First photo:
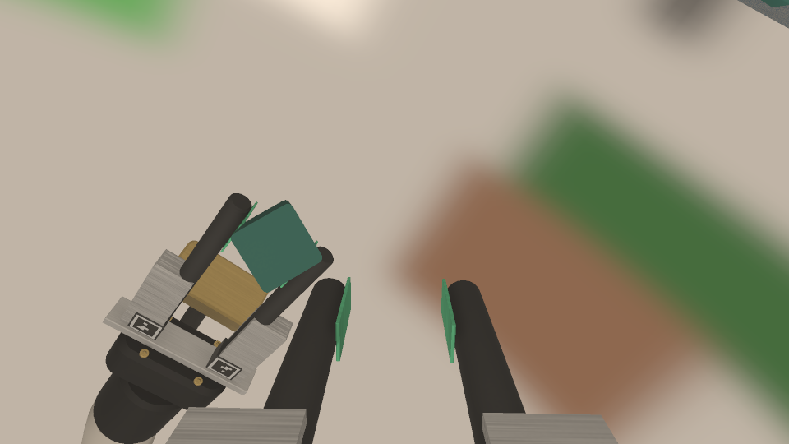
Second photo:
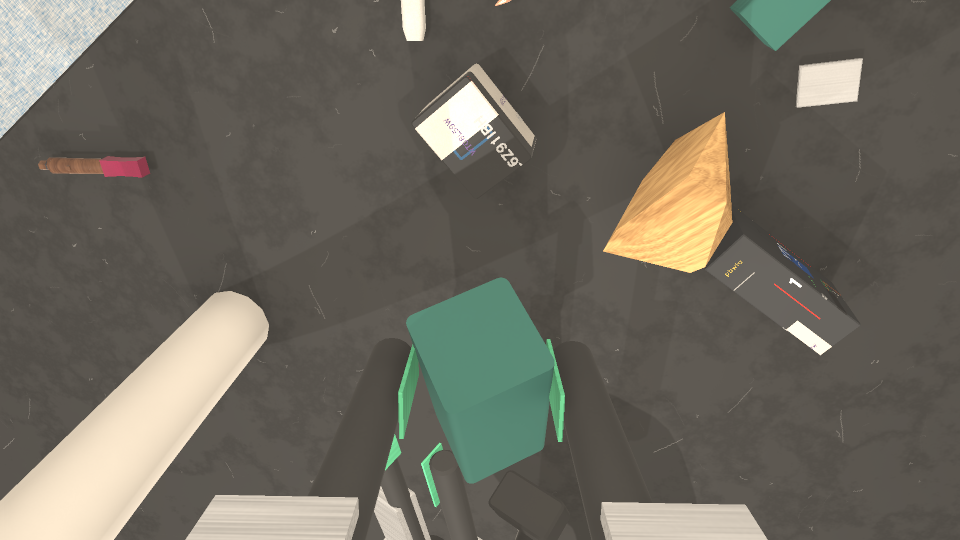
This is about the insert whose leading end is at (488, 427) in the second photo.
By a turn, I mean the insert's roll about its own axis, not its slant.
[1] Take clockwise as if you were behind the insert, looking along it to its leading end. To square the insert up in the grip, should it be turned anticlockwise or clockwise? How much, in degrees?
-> 26° clockwise

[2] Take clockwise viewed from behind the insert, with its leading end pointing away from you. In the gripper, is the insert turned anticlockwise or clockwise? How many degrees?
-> 26° anticlockwise
